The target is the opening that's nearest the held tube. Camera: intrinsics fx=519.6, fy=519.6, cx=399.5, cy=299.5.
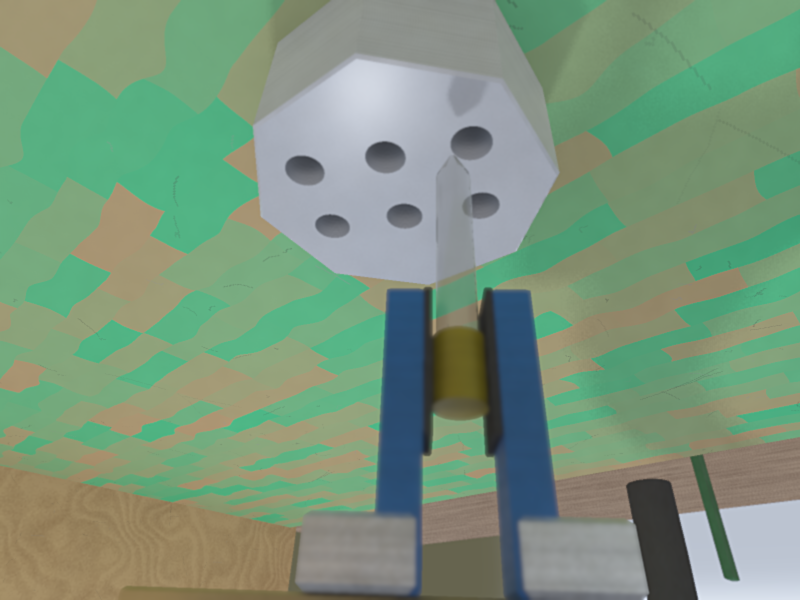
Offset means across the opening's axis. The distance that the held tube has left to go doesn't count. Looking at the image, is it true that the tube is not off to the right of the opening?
Yes

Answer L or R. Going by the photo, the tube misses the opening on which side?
L

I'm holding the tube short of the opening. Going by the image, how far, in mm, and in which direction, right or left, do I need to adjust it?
5.3 mm, right

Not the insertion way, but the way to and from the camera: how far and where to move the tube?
4.0 mm farther from the camera

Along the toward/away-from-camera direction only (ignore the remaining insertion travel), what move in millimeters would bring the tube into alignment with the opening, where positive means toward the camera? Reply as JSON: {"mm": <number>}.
{"mm": -4.0}

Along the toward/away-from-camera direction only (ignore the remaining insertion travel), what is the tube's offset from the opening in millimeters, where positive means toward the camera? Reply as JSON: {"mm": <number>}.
{"mm": 4.0}
